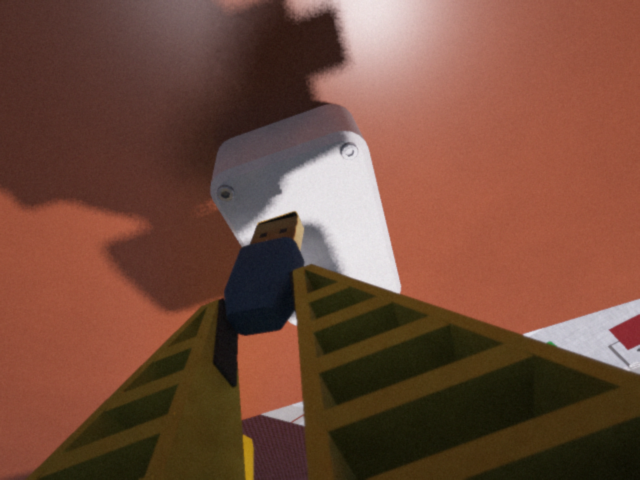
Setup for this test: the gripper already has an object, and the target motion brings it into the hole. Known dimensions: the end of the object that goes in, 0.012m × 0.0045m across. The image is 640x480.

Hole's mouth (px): (279, 223)
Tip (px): (280, 227)
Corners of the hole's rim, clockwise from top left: (257, 223), (295, 211), (301, 223), (263, 235)
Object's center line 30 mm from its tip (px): (257, 314)
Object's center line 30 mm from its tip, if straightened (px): (285, 320)
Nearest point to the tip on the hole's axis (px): (281, 256)
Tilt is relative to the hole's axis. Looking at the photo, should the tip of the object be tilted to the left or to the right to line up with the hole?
To the left.
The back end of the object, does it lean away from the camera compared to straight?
No
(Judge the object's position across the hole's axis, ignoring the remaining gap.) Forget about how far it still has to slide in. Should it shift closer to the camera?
No
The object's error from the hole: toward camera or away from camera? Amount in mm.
Toward camera, 11 mm.
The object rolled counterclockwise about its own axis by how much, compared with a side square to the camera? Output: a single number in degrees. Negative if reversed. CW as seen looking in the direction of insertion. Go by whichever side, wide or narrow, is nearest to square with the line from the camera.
33
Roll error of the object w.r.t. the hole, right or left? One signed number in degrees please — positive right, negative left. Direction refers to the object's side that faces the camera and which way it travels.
0
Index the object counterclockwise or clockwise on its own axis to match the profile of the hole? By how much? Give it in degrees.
0°
